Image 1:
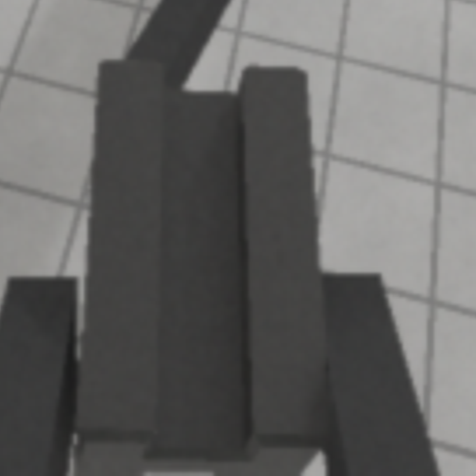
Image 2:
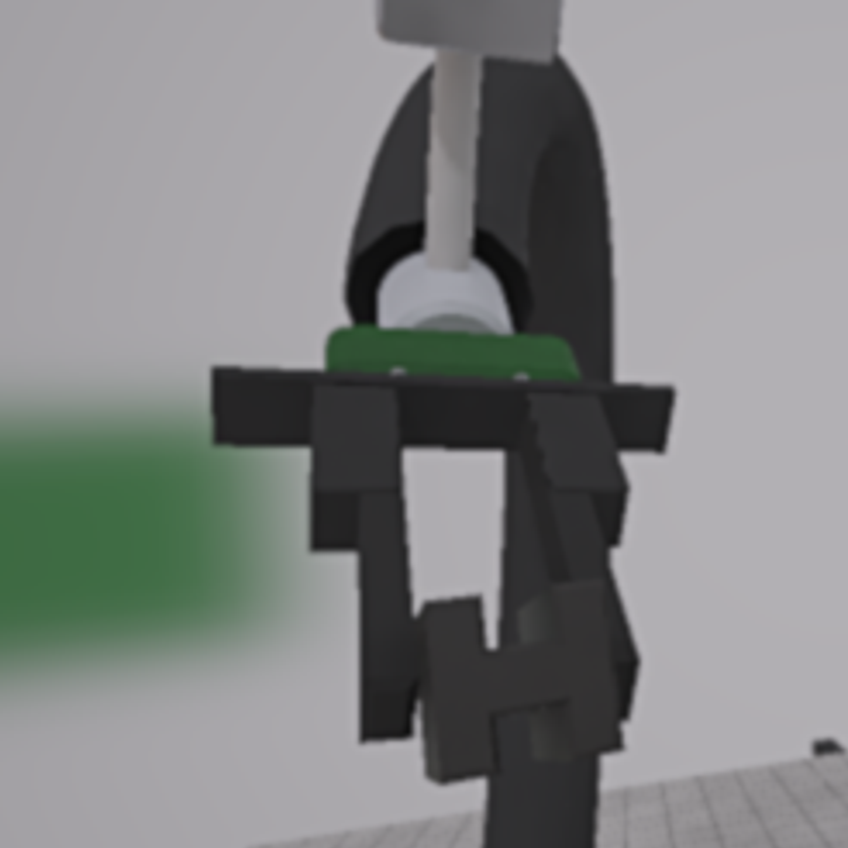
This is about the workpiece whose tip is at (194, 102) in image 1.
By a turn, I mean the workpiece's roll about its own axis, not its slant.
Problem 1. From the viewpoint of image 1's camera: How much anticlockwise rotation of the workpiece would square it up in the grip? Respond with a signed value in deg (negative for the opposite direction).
5
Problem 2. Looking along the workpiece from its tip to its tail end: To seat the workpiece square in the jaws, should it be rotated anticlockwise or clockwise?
clockwise
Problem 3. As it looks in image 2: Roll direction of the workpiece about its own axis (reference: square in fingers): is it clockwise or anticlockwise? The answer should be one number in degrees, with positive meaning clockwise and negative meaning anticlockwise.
-5
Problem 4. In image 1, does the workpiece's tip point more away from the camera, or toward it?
away
